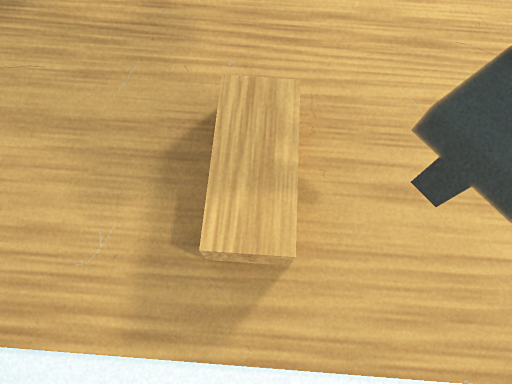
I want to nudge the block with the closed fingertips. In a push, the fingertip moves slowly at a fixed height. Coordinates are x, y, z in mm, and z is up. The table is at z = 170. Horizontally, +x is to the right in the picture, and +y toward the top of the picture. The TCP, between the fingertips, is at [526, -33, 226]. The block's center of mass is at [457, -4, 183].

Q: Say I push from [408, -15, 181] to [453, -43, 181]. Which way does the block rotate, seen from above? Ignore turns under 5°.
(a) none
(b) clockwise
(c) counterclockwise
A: c
